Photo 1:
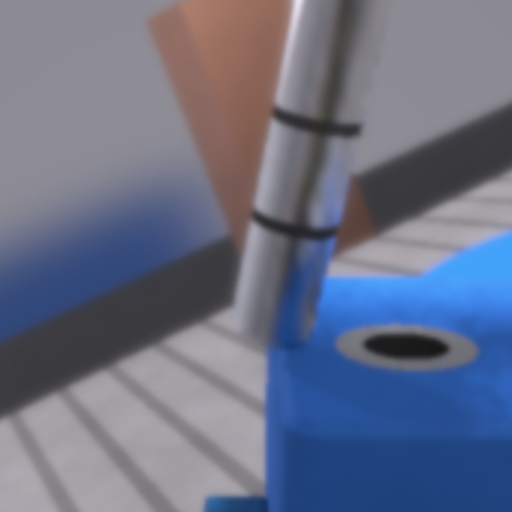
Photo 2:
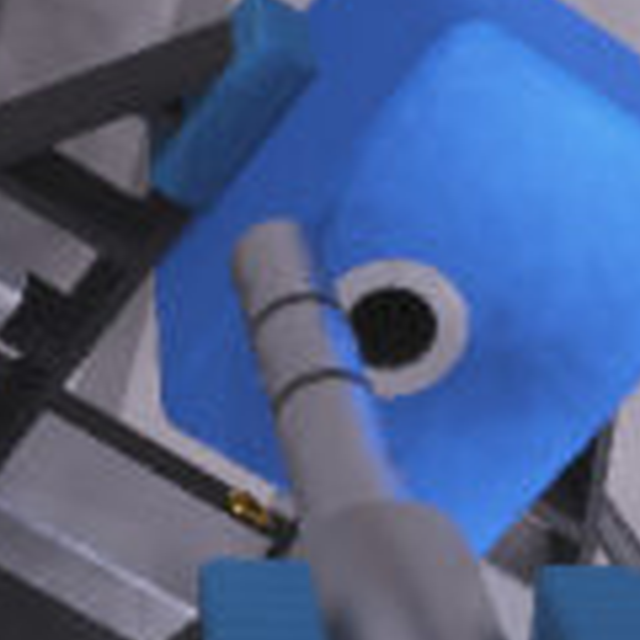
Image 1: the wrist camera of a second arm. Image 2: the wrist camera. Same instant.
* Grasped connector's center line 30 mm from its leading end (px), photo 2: [375, 572]
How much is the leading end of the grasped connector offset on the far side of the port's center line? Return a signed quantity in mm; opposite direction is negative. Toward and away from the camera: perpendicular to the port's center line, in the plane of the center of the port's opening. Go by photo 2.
-8.2
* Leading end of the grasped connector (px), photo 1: [269, 336]
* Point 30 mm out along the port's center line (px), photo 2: [468, 589]
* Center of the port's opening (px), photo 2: [389, 328]
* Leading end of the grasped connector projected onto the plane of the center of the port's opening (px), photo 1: [269, 343]
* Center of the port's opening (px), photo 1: [406, 346]
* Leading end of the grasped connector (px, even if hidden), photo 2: [273, 251]
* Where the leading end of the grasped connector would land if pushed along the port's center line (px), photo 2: [272, 247]
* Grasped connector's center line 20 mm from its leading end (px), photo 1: [327, 75]
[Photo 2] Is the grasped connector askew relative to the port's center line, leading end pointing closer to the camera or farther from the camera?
Closer
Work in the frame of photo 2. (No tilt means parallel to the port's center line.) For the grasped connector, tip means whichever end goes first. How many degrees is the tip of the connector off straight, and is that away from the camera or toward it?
11°, toward the camera
